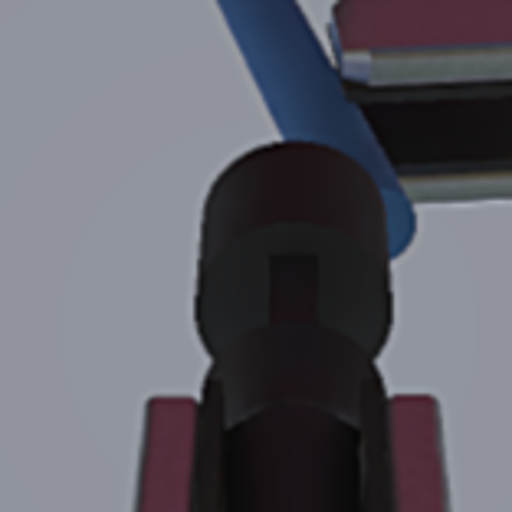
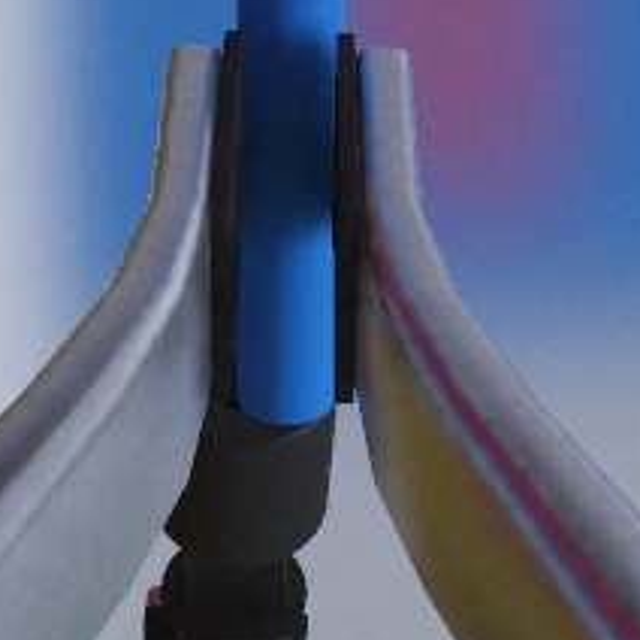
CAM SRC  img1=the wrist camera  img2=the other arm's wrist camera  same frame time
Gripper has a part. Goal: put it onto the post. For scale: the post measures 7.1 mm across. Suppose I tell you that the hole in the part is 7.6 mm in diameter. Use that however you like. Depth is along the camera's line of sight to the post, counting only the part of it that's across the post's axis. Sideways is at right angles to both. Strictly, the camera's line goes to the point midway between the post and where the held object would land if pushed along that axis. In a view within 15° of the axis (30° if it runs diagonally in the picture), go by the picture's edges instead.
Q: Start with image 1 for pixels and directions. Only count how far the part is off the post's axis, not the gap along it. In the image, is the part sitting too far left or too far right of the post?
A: Left
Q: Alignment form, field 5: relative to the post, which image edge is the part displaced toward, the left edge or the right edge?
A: Left edge
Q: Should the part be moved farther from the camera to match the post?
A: Yes
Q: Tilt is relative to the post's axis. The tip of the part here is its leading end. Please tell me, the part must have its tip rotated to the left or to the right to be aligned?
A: To the left.
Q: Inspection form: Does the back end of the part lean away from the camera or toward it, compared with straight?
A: The back end leans 8° toward the camera.
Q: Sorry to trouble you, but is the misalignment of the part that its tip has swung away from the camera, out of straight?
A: Yes
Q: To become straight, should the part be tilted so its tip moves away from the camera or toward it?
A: It should be tilted so its tip moves toward the camera.
